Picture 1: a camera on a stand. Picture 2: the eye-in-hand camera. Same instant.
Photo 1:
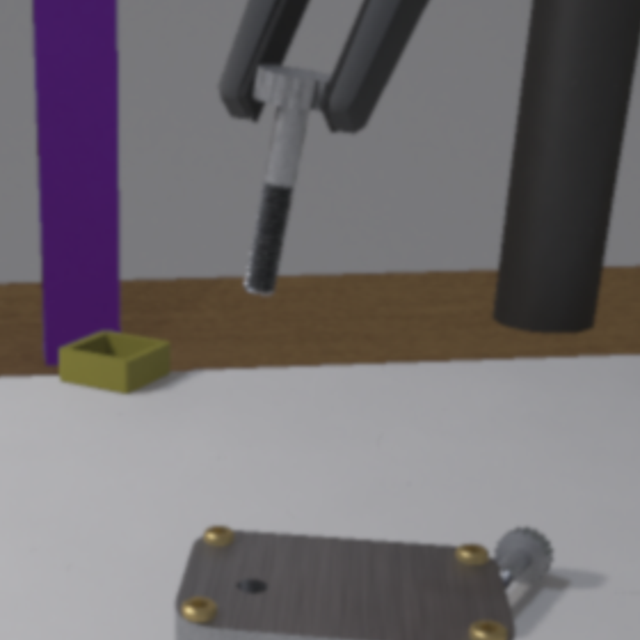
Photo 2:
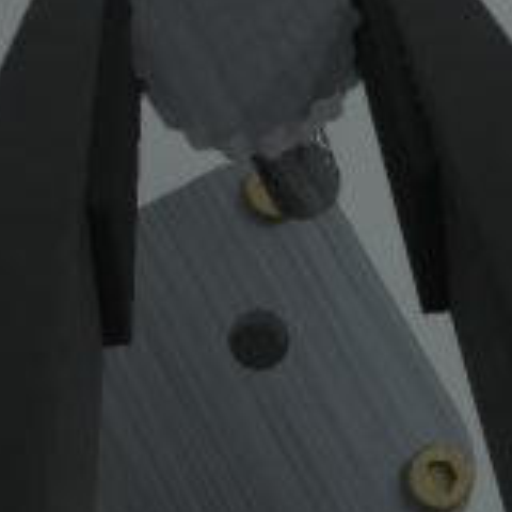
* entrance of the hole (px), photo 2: x=258, y=339
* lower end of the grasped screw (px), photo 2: x=304, y=184
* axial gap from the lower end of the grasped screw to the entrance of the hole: 0.0613 m
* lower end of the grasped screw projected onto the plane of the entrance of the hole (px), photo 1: x=248, y=583
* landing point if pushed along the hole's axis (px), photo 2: x=271, y=343
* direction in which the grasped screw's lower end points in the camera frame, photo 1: [-0.13, 0.88, 0.45]
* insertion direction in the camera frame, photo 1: [0.00, 0.92, 0.38]
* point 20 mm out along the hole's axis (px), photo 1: x=256, y=496
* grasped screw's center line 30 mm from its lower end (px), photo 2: x=258, y=67

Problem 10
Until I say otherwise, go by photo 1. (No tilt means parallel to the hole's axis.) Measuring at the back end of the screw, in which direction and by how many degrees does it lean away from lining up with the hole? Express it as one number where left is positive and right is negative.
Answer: -8°

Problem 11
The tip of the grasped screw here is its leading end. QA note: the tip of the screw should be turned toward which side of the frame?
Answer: Right
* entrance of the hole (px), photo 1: x=252, y=586
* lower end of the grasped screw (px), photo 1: x=259, y=289

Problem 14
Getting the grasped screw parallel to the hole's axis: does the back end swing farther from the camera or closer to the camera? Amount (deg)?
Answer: farther, 4 degrees

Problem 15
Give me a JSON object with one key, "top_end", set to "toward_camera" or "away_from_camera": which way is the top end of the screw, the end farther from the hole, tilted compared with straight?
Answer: {"top_end": "toward_camera"}
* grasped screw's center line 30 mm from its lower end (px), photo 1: x=290, y=124
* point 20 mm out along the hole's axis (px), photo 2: x=266, y=297

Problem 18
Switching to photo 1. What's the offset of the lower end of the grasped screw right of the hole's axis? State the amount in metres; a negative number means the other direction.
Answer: -0.0009

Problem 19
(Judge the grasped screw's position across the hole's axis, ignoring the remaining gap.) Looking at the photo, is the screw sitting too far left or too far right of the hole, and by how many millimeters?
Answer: Too far left, 0.9 mm

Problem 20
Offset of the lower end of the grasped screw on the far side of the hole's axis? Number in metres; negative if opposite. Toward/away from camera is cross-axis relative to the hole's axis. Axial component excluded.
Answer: +0.0011

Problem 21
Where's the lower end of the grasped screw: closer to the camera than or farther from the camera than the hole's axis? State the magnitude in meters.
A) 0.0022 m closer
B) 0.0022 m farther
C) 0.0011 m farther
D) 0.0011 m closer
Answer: C
